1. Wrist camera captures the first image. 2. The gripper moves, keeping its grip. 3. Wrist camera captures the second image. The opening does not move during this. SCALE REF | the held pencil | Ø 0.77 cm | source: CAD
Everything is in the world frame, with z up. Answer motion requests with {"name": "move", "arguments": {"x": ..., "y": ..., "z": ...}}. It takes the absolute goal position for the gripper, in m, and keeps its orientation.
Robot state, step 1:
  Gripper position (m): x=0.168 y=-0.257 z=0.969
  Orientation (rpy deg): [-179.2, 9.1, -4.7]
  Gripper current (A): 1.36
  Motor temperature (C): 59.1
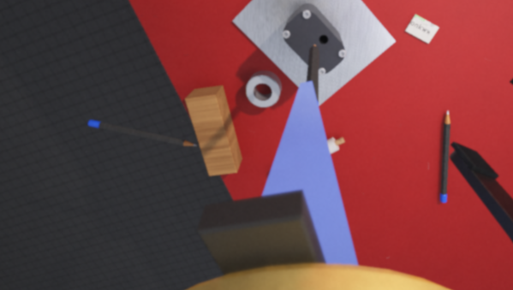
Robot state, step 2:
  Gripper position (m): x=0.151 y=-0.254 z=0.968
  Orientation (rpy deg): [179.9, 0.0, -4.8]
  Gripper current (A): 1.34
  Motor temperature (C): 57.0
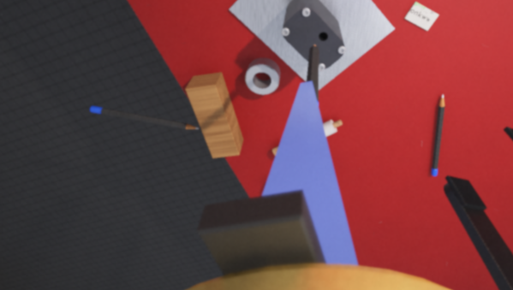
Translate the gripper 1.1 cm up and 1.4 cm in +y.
{"name": "move", "arguments": {"x": 0.151, "y": -0.240, "z": 0.979}}
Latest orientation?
[179.9, 0.0, -4.8]
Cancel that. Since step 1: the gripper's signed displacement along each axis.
x=-0.017 y=0.003 z=-0.001
